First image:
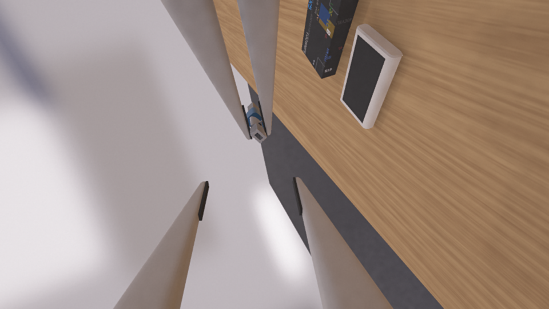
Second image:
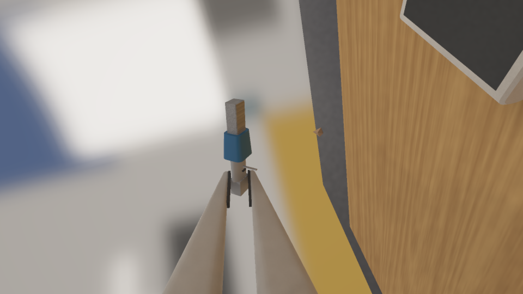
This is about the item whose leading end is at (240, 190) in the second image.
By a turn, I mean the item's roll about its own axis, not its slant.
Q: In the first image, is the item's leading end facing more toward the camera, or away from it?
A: toward
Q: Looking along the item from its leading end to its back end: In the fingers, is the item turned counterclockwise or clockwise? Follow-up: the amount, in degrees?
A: 31.1° counterclockwise
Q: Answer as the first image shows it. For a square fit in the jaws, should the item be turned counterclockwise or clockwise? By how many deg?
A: 31.1° clockwise
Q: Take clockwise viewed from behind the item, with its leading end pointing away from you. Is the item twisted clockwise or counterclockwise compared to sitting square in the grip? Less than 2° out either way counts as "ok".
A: clockwise
